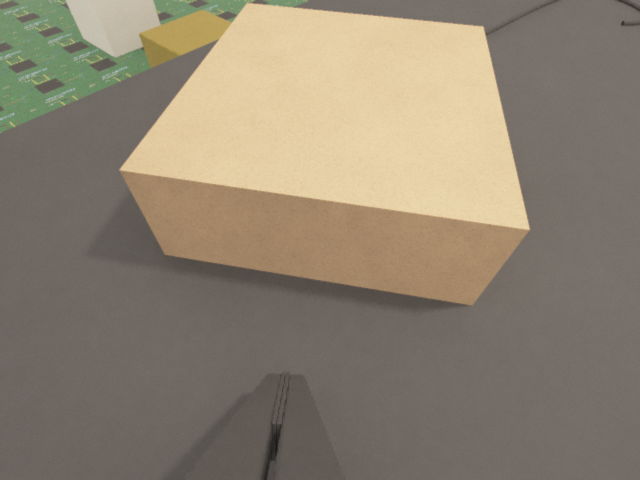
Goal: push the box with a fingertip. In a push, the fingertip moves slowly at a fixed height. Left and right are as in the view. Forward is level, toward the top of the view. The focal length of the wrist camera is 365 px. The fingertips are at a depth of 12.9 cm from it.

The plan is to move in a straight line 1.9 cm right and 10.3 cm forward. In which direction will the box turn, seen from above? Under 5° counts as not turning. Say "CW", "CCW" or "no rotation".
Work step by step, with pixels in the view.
The push goes from (285, 387) to (333, 185).
In the view, it goes mostly up.
The center of mass is at (340, 128). Projected to the push's height, it's at (338, 150).
The push's line passes through the center of mass.
Pushing up, through the center of mass, slides it with almost no turn.
Answer: no rotation

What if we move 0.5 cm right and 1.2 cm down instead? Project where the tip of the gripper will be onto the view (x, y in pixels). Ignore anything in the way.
(299, 396)
